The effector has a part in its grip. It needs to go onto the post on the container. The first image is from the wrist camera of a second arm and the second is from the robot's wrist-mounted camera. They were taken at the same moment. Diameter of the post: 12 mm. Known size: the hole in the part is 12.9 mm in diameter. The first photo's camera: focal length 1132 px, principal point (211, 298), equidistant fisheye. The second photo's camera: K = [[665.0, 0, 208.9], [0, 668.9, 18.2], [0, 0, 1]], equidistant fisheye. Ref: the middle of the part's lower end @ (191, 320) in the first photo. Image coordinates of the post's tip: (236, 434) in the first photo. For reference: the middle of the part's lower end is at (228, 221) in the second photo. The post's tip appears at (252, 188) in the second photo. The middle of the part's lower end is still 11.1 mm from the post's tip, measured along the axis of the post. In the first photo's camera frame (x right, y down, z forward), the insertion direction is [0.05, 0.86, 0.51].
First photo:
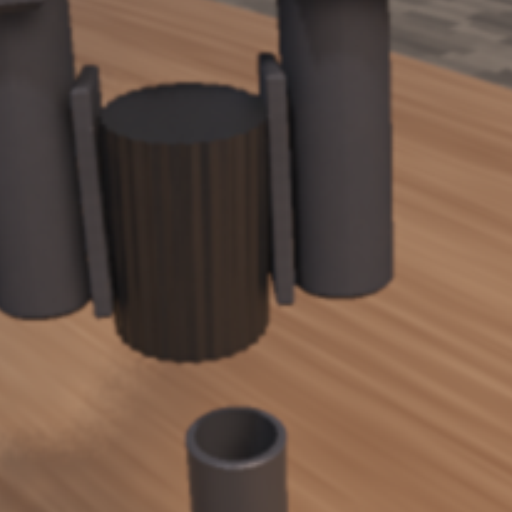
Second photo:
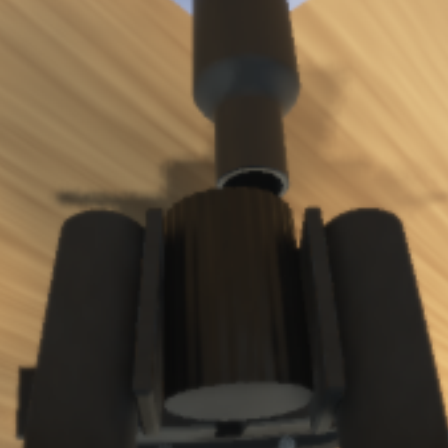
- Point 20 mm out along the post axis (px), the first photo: (229, 287)
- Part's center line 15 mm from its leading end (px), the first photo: (187, 206)
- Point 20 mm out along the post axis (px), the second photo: (259, 301)
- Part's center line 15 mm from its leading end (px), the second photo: (234, 319)
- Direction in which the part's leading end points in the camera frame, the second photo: [-0.04, -0.67, 0.74]
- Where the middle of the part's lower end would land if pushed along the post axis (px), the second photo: (226, 158)
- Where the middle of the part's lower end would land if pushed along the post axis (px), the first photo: (196, 396)
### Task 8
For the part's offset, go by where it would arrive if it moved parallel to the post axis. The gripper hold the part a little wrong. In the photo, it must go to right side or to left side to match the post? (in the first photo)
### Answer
Right side
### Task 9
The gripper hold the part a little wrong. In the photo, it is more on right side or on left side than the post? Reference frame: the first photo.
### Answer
Left side
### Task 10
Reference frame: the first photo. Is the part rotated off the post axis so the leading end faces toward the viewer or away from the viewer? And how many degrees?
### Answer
0°
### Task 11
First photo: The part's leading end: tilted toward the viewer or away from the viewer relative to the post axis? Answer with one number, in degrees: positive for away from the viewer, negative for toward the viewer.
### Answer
0
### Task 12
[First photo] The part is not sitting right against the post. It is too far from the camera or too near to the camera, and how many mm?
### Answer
Too far from the camera, by 8.2 mm.
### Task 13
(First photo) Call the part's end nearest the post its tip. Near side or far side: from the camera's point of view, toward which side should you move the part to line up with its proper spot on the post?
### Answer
Near side
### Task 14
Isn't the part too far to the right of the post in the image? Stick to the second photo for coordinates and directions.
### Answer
No
